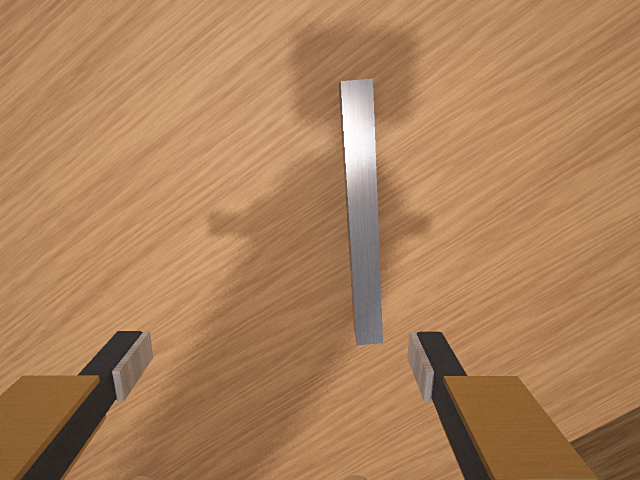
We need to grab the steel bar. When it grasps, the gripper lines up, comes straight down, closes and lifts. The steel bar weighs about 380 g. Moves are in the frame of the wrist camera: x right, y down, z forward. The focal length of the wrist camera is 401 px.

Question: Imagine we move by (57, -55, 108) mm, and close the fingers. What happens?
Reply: It's held firmly, and lifts cleanly.

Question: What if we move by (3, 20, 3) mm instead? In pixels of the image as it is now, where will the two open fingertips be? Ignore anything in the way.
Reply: (164, 405) and (414, 405)

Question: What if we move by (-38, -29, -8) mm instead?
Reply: (10, 250) and (284, 252)

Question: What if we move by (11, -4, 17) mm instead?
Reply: (202, 321) and (427, 321)

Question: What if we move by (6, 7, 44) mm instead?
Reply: (211, 333) and (400, 334)

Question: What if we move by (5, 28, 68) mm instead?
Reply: (221, 364) and (387, 365)

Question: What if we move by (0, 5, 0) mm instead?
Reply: (152, 359) and (407, 359)

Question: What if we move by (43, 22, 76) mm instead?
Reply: (301, 347) and (459, 347)

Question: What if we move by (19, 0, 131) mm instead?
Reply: (268, 290) and (392, 291)
